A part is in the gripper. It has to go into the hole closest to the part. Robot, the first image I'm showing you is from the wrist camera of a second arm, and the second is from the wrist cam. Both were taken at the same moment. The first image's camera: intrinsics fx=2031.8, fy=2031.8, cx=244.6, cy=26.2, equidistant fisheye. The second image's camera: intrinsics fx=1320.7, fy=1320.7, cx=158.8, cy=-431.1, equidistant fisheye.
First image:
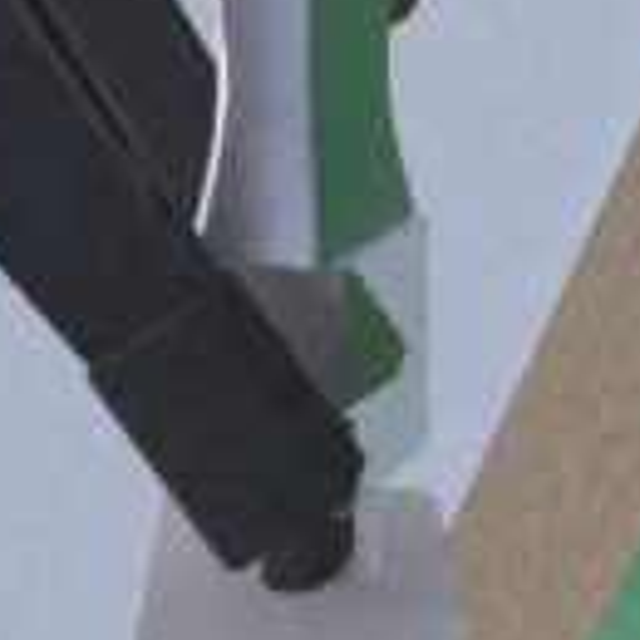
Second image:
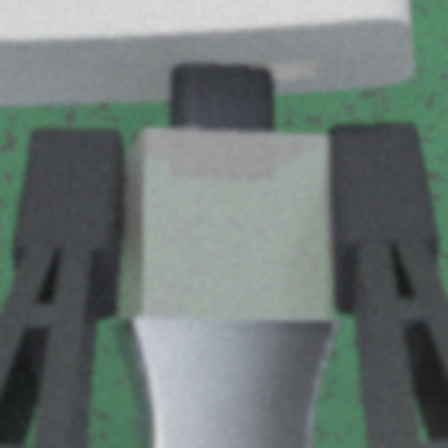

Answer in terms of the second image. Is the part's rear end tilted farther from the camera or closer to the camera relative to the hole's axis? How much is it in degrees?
0°

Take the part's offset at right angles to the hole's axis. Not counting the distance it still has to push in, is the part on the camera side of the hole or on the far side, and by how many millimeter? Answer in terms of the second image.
On the camera side, 1.9 mm.

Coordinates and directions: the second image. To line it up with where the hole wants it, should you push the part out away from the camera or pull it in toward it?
Push out

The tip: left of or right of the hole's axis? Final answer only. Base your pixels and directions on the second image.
left

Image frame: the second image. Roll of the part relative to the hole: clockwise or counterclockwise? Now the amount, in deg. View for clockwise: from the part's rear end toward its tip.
22° clockwise

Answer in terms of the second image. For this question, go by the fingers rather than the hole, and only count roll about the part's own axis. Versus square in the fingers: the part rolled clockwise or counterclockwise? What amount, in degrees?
14° clockwise

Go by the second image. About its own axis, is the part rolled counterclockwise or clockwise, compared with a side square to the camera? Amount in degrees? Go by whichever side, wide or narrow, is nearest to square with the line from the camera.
13° clockwise
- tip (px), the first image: (307, 569)
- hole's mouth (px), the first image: (337, 552)
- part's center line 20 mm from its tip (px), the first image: (307, 331)
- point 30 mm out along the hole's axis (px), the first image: (338, 197)
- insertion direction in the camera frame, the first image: [0.01, 0.99, 0.12]
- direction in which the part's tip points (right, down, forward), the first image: [0.01, 0.99, 0.12]
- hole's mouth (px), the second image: (262, 72)
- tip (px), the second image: (222, 70)
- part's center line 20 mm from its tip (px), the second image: (223, 251)
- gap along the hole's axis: 0.2 mm
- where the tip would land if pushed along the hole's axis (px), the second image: (222, 68)
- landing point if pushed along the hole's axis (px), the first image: (307, 571)
